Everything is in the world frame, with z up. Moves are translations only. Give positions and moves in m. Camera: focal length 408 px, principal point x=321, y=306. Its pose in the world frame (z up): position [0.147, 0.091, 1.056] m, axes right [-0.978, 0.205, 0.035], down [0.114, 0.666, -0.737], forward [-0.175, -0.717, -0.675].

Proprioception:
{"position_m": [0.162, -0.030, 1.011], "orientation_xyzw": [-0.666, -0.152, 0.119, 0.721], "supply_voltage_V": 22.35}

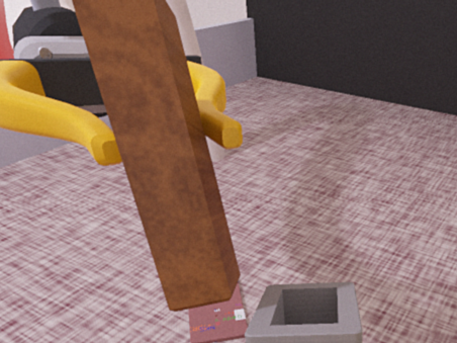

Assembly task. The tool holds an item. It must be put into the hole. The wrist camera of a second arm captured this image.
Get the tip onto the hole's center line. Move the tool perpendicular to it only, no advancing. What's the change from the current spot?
[-0.030, 0.013, 0.005]
